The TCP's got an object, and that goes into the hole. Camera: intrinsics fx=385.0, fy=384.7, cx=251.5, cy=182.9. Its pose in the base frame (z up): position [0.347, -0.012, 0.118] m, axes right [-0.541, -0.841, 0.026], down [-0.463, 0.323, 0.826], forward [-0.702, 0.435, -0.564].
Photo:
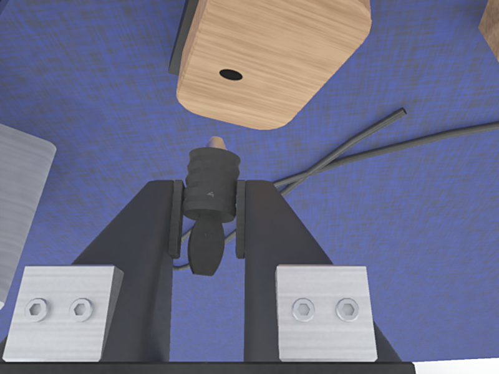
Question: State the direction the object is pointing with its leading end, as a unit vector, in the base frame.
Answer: [0.13, -0.17, -0.98]
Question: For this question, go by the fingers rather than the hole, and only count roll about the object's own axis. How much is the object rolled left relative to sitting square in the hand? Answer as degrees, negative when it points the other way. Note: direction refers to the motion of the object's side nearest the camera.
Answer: -20
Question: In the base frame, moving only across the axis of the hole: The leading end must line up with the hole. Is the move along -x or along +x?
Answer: +x
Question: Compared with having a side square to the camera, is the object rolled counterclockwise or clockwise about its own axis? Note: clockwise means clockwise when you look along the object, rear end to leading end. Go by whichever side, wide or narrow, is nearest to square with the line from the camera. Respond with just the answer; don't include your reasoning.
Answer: Clockwise
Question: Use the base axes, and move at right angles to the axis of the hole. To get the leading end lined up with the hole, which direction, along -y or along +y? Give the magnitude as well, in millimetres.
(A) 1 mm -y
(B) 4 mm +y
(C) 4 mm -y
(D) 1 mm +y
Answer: C
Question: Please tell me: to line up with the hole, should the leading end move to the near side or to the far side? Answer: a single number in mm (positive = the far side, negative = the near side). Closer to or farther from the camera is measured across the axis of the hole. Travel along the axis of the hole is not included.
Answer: -4
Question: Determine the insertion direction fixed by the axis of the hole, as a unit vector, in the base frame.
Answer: [0.13, -0.17, -0.98]
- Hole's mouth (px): (231, 74)
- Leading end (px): (216, 138)
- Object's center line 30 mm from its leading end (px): (206, 243)
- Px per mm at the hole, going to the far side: 2.2
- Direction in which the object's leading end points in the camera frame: [0.05, -0.92, 0.39]
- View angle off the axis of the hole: 52°
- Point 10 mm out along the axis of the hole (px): (228, 103)
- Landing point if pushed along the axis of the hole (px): (222, 81)
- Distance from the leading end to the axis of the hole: 4 mm
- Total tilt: 0°
